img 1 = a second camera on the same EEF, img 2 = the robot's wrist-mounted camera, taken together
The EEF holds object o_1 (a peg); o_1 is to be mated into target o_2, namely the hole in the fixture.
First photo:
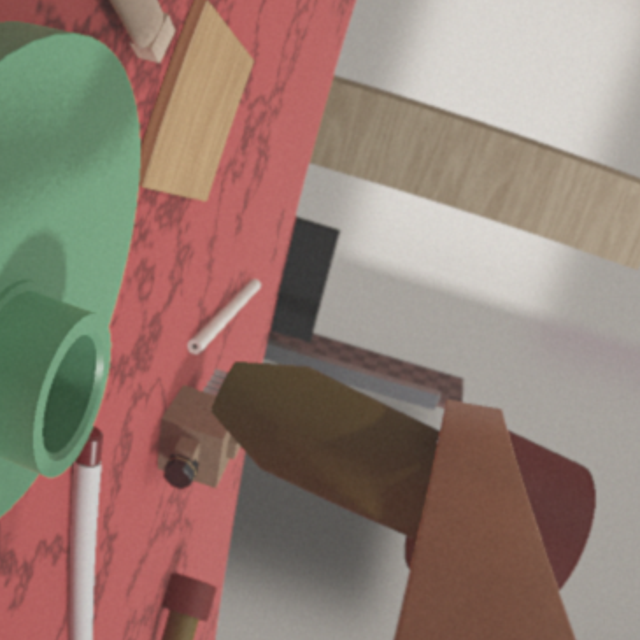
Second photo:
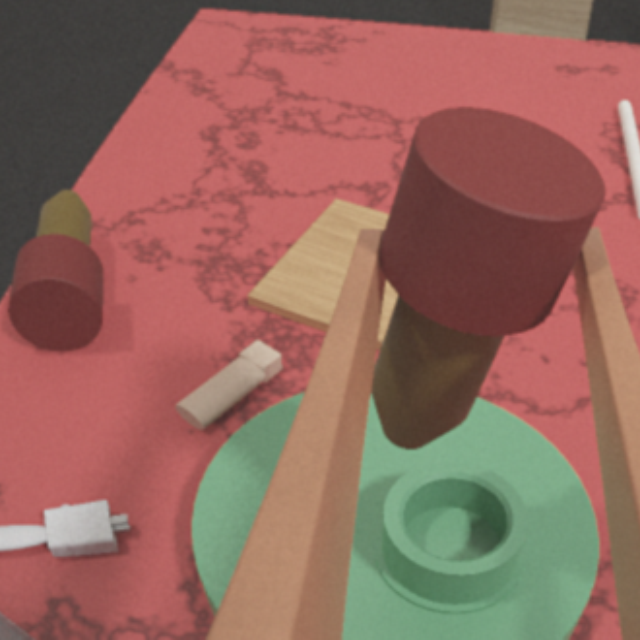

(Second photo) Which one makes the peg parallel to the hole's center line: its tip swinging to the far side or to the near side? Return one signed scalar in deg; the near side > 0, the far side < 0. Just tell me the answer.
-0.3
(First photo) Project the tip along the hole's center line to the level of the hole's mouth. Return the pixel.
x=79, y=337
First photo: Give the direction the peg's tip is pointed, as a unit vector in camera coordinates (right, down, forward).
[-0.87, -0.45, -0.20]
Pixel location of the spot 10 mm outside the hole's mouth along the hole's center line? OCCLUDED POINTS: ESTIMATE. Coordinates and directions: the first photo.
x=118, y=412
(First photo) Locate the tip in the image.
x=223, y=386
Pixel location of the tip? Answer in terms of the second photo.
x=406, y=430
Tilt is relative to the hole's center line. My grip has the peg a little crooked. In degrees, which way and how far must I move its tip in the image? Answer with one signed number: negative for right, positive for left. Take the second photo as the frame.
-10.7°
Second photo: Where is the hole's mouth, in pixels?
x=456, y=515
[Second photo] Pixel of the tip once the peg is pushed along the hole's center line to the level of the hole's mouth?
x=400, y=509
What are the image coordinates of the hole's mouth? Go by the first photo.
x=74, y=396
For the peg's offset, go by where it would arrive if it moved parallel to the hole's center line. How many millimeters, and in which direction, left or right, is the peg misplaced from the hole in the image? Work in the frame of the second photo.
13.2 mm, left
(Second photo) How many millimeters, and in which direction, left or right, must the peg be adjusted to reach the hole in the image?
13.2 mm, right
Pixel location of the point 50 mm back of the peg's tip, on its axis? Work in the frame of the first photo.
x=461, y=500
